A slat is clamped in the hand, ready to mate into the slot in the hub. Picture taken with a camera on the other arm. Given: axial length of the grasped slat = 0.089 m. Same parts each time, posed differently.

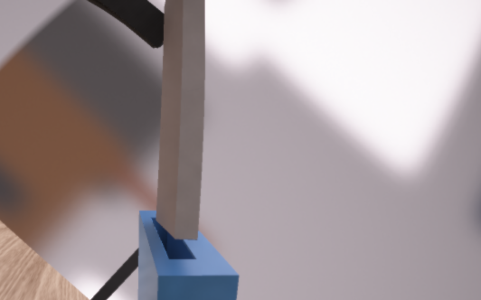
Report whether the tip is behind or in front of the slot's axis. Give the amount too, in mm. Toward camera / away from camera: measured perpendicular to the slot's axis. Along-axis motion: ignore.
7.6 mm in front
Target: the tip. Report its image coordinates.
(171,227)

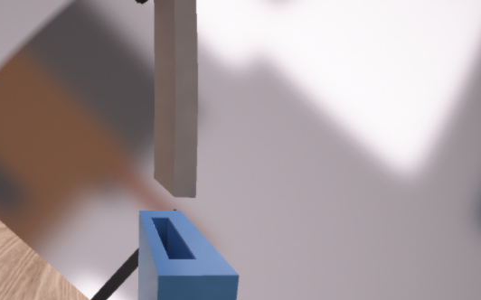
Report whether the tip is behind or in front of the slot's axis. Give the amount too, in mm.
0.0 mm
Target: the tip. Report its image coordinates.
(170,186)

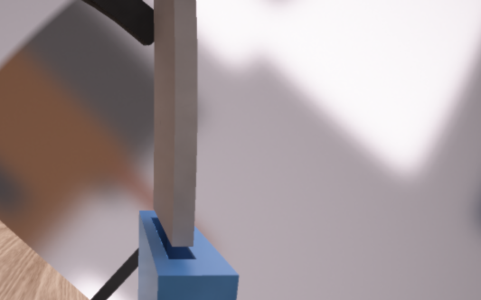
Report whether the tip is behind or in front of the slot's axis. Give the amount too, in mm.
0.0 mm
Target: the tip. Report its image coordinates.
(168,223)

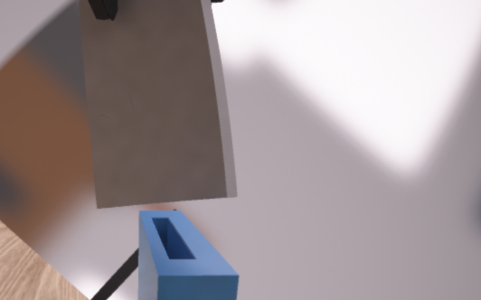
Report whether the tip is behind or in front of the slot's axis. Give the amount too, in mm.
1.1 mm behind
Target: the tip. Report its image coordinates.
(157,203)

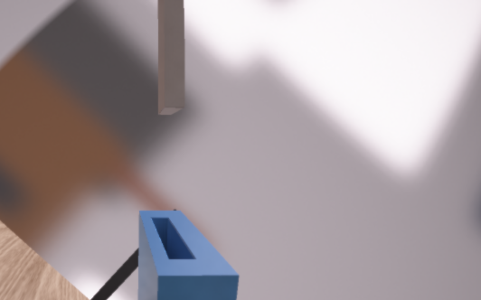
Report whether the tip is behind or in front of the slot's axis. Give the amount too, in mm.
12.7 mm behind
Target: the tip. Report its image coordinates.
(168,111)

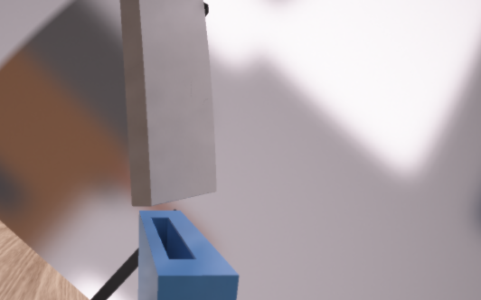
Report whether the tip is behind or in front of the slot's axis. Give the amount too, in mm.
2.1 mm in front
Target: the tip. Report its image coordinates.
(183,197)

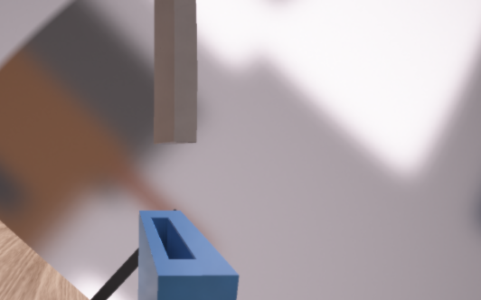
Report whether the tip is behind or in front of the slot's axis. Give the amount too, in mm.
0.3 mm in front
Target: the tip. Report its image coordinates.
(170,143)

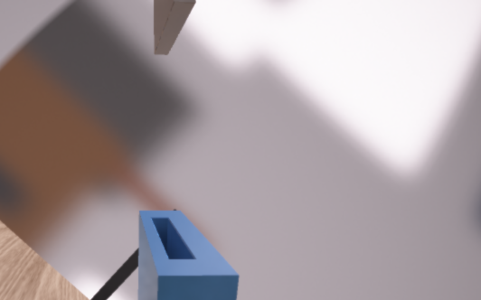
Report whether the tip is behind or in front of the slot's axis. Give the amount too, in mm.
0.0 mm
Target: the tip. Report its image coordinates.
(170,34)
